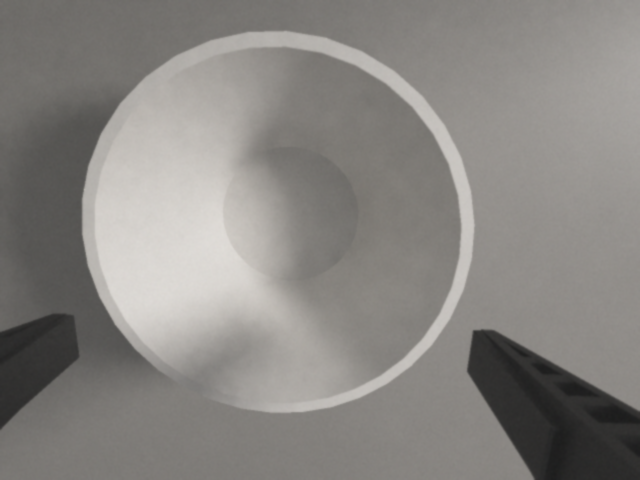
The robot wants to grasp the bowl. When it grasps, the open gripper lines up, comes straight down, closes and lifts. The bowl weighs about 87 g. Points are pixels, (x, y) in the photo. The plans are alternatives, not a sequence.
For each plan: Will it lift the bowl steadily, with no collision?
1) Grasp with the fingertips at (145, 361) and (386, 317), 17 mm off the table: No
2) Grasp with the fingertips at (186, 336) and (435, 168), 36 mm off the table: No
